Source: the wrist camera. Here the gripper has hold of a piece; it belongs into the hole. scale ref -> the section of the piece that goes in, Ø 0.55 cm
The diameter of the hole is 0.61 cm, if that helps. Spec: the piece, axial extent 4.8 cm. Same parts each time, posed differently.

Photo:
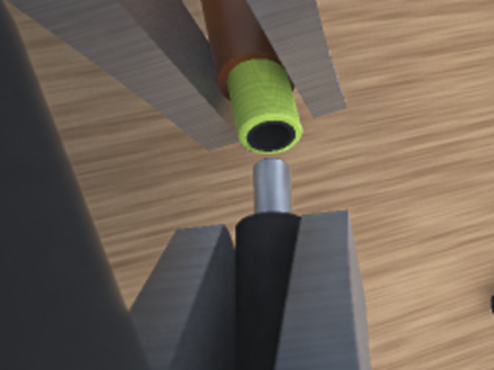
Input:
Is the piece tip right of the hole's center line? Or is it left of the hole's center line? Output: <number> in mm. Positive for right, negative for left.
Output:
-0.9

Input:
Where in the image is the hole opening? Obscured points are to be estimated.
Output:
(271, 136)

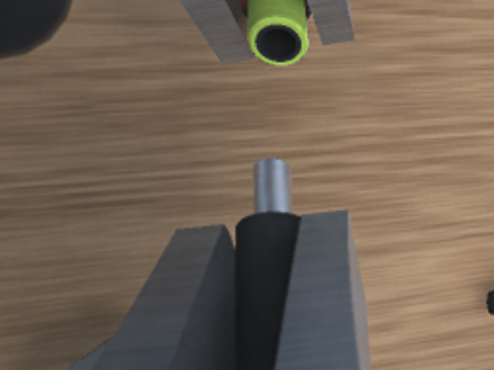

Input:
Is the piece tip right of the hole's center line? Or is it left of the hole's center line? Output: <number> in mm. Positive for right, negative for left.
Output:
-2.0

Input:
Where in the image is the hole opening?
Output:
(278, 43)

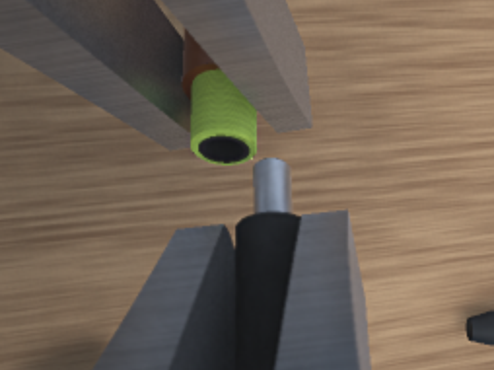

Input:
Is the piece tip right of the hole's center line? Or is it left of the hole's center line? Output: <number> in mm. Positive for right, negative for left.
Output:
7.1

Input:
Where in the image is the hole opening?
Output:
(224, 149)

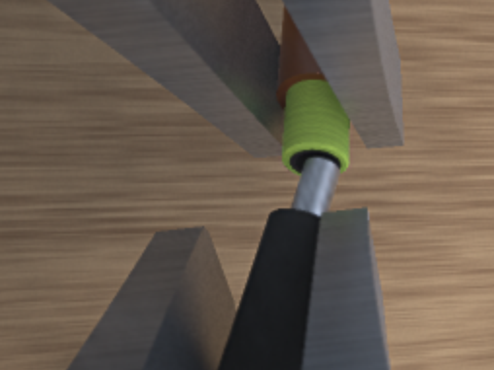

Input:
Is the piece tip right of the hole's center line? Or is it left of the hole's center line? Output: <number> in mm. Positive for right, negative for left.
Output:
1.3

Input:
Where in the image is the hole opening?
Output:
(315, 163)

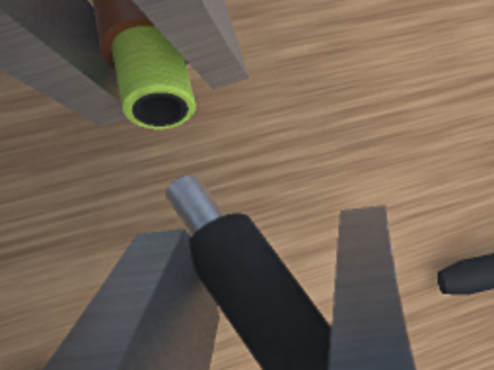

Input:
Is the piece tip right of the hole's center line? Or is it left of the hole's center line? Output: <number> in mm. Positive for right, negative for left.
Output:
0.6

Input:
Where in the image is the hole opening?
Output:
(160, 109)
